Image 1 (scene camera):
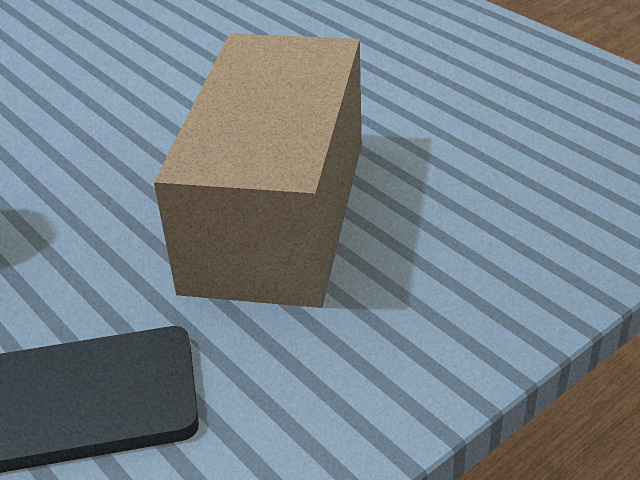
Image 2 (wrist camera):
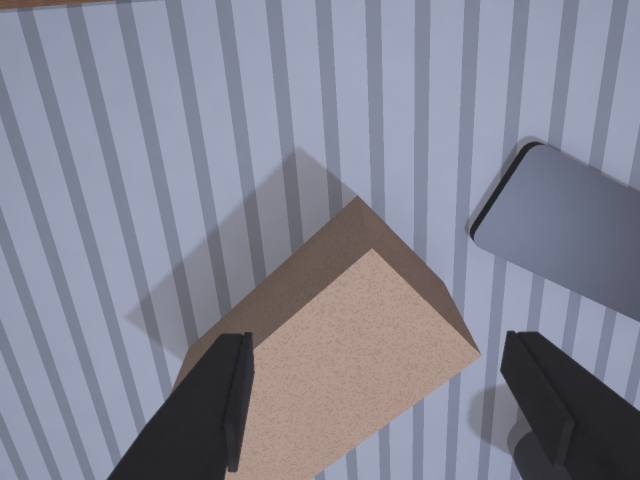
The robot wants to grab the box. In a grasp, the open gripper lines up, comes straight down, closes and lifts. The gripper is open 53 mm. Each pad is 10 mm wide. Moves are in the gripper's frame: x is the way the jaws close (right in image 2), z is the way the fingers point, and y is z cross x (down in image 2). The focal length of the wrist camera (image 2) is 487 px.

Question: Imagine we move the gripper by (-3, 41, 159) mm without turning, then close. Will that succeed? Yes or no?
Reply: No

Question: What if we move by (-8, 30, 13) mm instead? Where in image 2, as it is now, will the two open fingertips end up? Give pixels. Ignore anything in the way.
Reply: (235, 417) and (438, 415)

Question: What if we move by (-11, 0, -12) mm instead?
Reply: (187, 392) and (467, 390)

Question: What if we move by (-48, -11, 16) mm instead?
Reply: (53, 272) and (281, 271)
